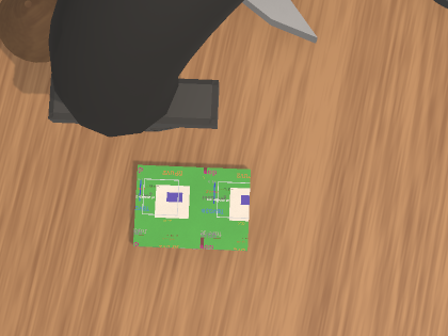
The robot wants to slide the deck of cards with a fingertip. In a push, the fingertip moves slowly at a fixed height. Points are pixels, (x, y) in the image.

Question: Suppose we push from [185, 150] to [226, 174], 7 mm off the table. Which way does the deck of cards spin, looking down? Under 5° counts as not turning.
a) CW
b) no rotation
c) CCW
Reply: a
